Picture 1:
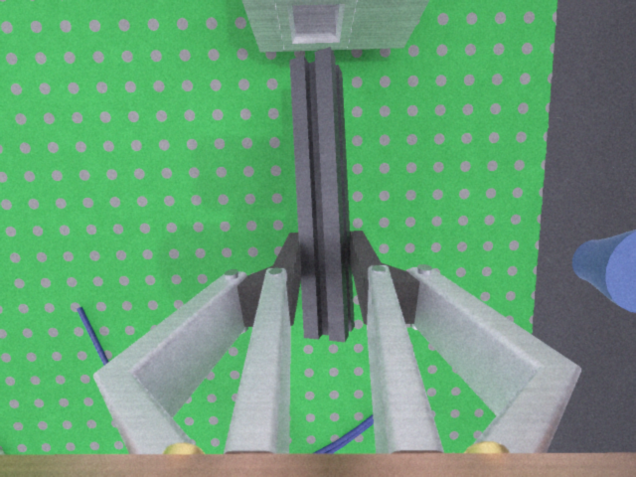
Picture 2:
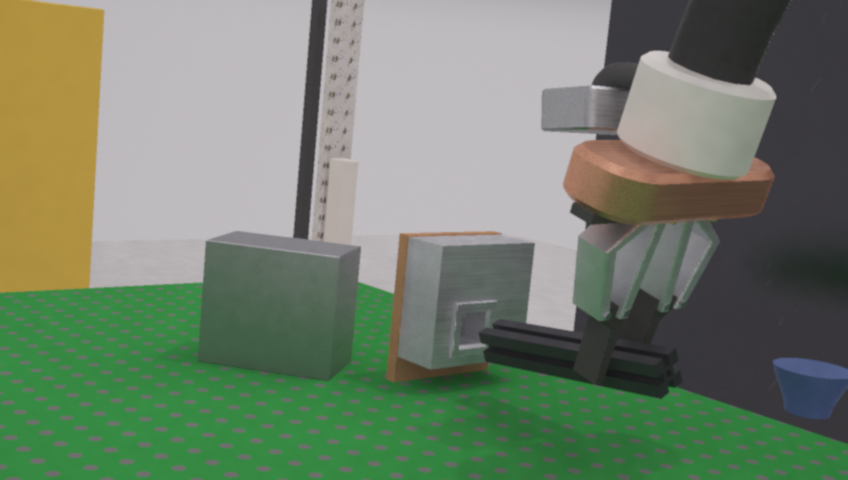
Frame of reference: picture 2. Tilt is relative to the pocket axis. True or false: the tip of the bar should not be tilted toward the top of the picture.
False
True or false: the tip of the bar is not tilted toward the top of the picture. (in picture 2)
True
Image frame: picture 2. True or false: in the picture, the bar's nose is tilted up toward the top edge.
False
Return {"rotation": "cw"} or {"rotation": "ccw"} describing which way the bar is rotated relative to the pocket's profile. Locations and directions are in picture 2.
{"rotation": "ccw"}
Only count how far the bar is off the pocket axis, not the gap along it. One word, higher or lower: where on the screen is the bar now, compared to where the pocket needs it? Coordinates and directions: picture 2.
lower
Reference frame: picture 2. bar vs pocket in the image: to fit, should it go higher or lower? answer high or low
high
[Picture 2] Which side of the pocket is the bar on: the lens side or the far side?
the far side
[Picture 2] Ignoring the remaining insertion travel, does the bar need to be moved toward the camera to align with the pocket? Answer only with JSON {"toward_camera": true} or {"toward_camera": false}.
{"toward_camera": true}
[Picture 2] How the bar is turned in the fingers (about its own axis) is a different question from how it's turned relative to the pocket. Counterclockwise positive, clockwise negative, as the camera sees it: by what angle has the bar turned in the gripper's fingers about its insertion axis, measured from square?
19°
